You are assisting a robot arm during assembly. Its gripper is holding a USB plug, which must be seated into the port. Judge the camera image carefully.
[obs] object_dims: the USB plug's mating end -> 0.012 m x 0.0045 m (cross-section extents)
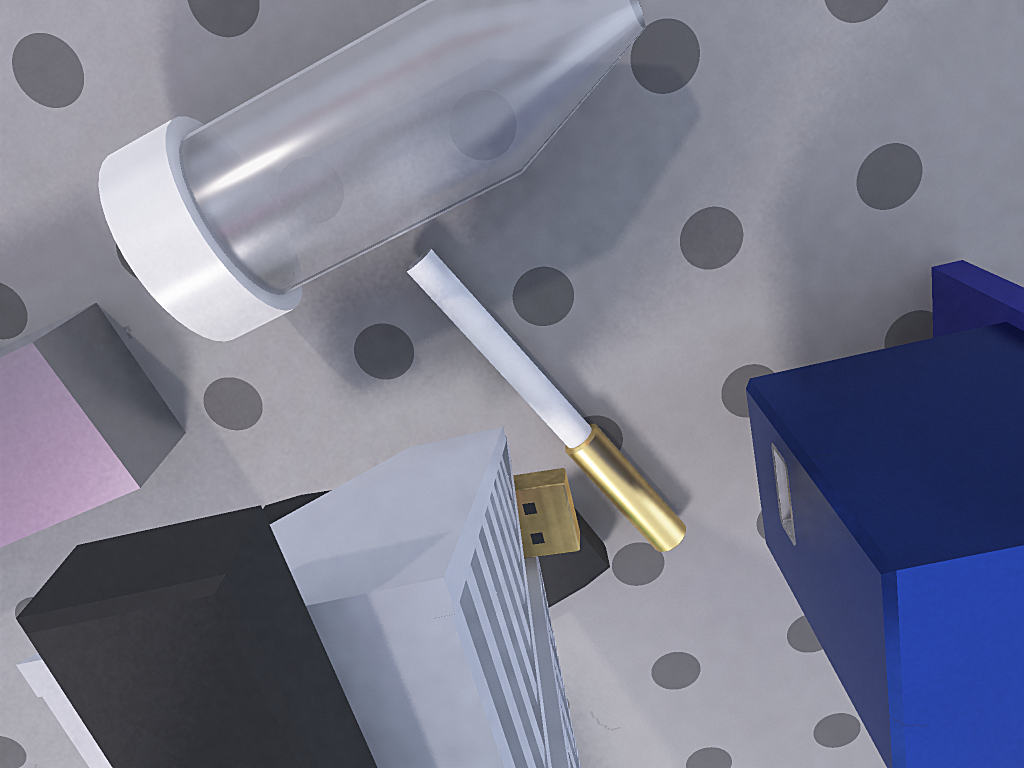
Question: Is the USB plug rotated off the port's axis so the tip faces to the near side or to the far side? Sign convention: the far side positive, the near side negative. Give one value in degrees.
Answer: -5

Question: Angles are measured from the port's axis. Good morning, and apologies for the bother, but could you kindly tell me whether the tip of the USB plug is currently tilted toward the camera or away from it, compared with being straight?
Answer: Toward

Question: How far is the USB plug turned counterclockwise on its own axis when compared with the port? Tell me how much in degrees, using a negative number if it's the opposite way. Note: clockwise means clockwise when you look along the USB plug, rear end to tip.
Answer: -1

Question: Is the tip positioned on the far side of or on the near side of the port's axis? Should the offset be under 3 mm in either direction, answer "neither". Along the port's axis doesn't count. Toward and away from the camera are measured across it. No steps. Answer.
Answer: neither

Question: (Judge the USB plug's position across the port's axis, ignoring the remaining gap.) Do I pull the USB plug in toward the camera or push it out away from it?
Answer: Pull it in toward the camera, 2.2 mm.

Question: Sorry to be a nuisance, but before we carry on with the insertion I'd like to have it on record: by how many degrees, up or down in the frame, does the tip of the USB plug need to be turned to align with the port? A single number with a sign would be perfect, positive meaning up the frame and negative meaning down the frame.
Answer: +4°

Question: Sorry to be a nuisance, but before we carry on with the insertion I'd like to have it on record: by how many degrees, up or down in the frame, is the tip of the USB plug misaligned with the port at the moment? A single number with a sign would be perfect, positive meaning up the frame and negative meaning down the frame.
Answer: -4°

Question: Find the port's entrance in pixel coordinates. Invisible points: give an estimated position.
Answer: (783, 494)

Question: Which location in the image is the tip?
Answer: (572, 509)

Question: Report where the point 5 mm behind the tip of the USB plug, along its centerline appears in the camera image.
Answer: (539, 514)

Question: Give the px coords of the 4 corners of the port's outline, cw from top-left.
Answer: (773, 448), (785, 465), (794, 540), (782, 521)

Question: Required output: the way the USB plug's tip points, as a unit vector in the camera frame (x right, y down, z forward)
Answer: [0.97, -0.17, -0.18]

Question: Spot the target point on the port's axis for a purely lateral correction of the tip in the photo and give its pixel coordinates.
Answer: (578, 537)

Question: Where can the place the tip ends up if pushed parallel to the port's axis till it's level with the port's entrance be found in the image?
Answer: (772, 467)
